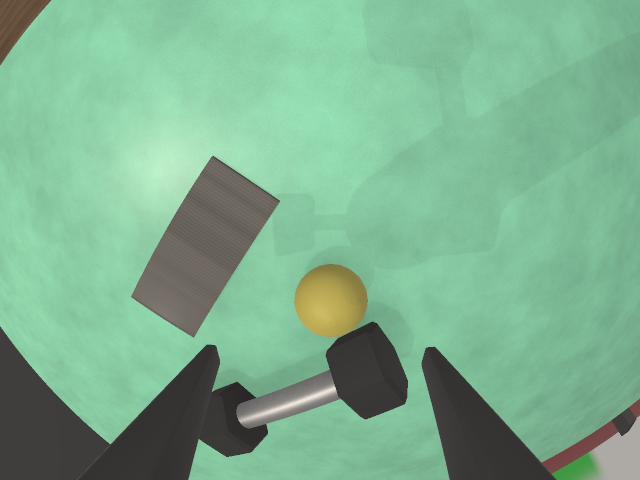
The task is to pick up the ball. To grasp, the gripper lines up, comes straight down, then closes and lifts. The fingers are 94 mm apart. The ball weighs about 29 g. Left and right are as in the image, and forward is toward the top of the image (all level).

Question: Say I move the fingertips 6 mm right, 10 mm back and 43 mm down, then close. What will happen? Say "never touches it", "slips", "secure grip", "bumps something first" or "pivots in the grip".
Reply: slips

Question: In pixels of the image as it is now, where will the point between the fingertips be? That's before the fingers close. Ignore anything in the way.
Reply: (332, 317)

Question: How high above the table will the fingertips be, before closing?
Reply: 40 mm

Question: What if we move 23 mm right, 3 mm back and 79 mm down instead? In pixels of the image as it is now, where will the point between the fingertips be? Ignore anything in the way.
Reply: (356, 275)

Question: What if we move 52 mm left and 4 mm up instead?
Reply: (204, 359)
